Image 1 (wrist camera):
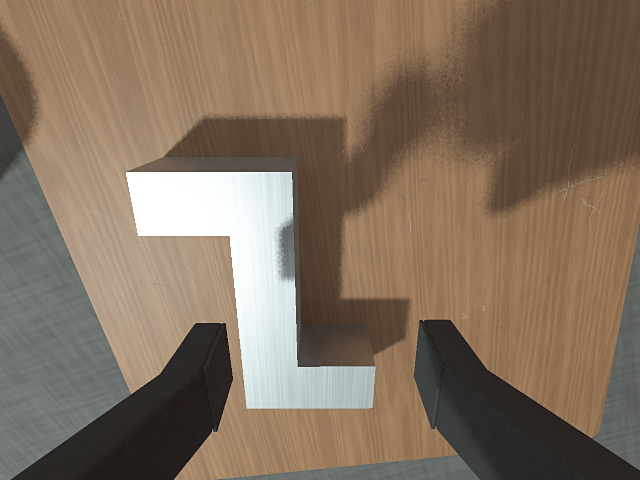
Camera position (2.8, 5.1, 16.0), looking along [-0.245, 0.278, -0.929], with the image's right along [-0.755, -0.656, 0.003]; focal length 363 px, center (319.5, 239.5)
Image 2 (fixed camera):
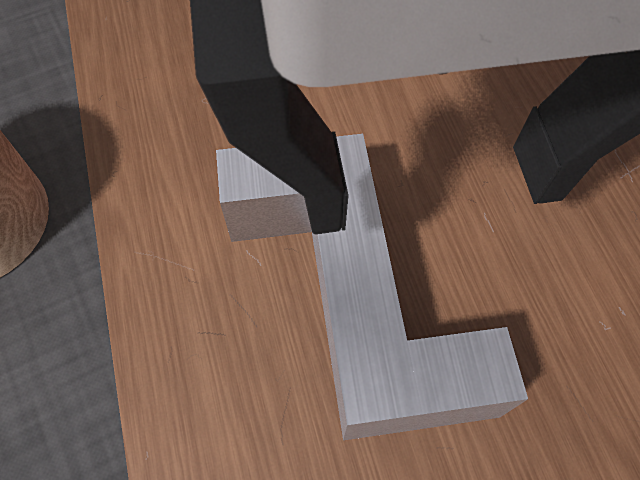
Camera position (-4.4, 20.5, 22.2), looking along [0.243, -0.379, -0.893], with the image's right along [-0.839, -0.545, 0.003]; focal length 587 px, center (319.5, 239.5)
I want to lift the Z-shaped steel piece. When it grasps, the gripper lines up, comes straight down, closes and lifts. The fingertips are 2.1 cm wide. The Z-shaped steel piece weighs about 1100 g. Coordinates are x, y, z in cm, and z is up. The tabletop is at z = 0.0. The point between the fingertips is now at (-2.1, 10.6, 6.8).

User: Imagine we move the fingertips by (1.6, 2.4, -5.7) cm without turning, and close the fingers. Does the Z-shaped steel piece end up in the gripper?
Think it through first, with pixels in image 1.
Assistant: Open fingertips: (199, 286) and (324, 284)
Their height above the table: 1.1 cm
Way in: clear.
The fingers overlap it by 2.2 cm from their tips.
Width at the pads: 2.3 cm
Once gripped, the pads press on it head-on.
Weight: about 1100 g
Center of mass: (271, 286), 0.2 cm horizontally from the middle of where it's gripped
The pads can hold that.
Answer: Yes

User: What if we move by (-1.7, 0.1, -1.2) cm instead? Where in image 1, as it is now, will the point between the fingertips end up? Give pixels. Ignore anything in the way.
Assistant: (356, 356)
